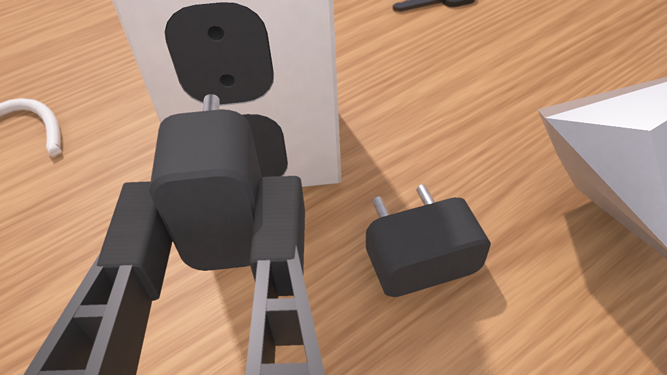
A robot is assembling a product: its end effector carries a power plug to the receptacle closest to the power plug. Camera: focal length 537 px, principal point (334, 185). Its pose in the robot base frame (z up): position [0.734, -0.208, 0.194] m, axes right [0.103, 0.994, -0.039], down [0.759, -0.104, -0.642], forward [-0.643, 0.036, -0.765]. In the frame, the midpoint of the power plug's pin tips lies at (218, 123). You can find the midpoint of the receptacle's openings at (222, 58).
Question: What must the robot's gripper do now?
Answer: It's lined up and straight, so push it straight in.

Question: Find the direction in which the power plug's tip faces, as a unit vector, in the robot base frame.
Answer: [-1.00, 0.00, 0.00]

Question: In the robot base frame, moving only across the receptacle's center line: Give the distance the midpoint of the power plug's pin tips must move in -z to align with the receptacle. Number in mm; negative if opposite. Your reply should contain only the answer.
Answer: -0.1

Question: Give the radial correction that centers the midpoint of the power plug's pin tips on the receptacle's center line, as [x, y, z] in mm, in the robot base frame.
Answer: [0.0, 0.0, 0.1]

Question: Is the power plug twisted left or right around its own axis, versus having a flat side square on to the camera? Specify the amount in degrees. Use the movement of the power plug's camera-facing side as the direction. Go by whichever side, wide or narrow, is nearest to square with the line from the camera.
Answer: left, 13.7°
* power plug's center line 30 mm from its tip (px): (214, 202)
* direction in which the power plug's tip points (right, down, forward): [-0.10, -0.76, 0.64]
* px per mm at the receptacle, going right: 3.1
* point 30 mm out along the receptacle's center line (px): (218, 119)
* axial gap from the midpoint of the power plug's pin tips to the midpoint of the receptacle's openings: 31.6 mm
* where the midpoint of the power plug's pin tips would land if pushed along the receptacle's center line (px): (222, 58)
